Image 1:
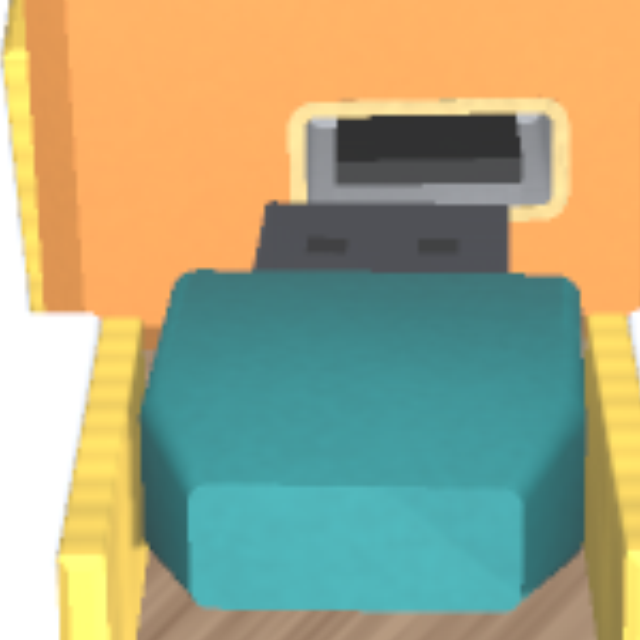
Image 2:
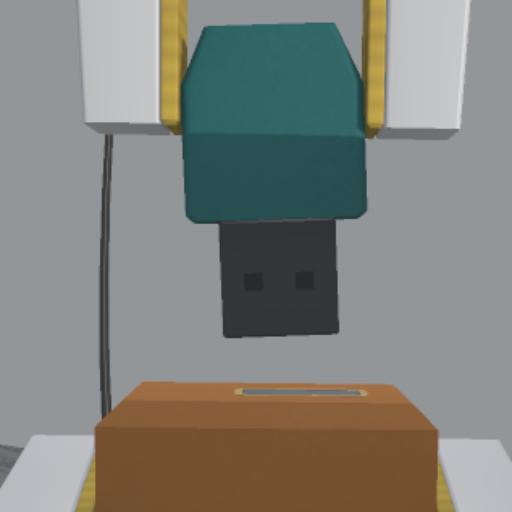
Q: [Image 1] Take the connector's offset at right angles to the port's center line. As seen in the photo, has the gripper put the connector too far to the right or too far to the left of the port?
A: It has put it too far to the left.
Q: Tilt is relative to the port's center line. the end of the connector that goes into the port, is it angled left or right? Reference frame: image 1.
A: right
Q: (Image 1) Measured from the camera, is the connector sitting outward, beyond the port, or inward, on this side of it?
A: Outward
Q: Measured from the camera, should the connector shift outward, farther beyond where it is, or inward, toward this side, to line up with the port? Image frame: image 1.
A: Inward
